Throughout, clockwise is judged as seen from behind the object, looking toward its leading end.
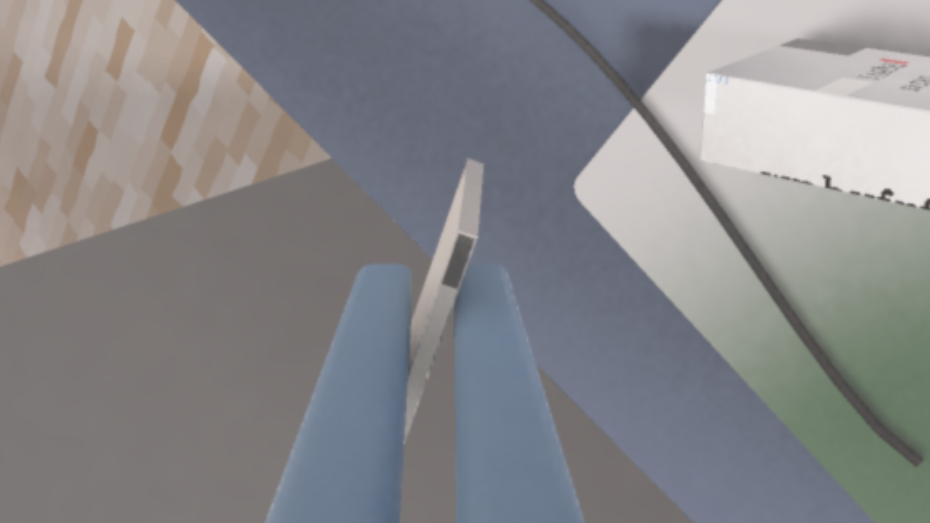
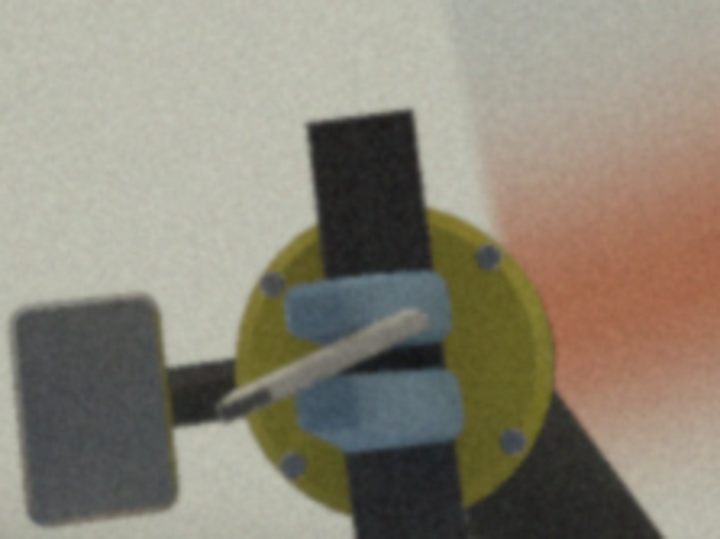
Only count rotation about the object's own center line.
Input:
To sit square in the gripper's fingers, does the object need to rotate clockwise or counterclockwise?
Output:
counterclockwise
